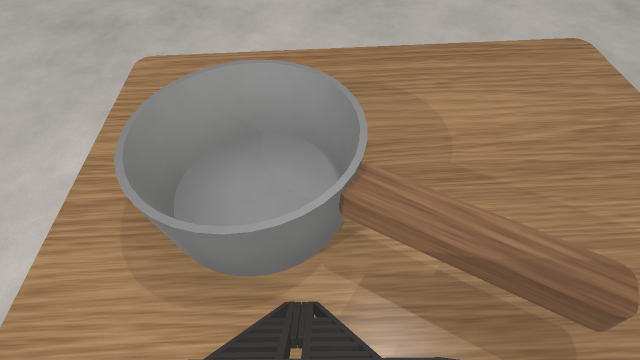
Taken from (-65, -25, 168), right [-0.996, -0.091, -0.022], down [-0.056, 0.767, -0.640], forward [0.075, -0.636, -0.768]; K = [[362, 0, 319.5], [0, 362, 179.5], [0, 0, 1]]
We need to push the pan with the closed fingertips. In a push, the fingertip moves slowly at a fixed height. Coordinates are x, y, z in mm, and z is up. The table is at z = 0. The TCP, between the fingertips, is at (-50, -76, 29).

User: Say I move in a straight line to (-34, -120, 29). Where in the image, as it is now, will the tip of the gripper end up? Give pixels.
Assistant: (278, 212)

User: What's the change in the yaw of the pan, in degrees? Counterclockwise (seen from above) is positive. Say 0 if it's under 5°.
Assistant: 0
